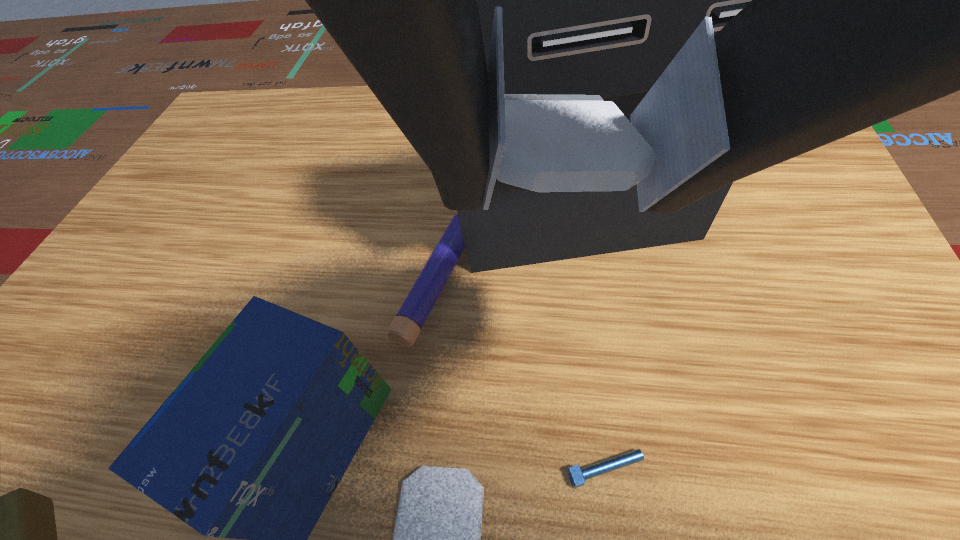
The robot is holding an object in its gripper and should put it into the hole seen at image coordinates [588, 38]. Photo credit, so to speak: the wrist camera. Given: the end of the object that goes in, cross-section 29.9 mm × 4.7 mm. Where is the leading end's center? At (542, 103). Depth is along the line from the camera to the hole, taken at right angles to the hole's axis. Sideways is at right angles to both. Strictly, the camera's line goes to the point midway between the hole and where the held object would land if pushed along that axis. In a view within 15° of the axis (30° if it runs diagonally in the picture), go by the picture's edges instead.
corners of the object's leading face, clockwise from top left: (486, 93), (600, 94), (596, 112), (485, 111)
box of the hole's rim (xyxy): [531, 18, 647, 57]
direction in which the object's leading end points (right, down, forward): [-0.10, -0.69, 0.72]
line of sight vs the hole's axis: 30.6 deg
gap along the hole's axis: 15 mm
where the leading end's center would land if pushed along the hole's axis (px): (533, 73)
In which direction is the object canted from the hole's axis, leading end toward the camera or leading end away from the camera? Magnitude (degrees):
away, 8.4 deg
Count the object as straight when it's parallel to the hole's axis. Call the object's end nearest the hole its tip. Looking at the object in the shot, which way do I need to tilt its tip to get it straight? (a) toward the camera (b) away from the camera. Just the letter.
a
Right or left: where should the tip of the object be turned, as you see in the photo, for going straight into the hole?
right
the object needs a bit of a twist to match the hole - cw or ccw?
ccw
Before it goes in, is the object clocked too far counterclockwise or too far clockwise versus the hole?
clockwise
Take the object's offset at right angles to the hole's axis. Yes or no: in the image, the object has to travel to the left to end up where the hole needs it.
No
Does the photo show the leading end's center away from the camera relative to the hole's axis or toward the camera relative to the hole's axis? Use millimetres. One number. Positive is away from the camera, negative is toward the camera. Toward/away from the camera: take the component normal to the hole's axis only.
1
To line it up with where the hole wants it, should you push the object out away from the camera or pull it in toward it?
Pull in
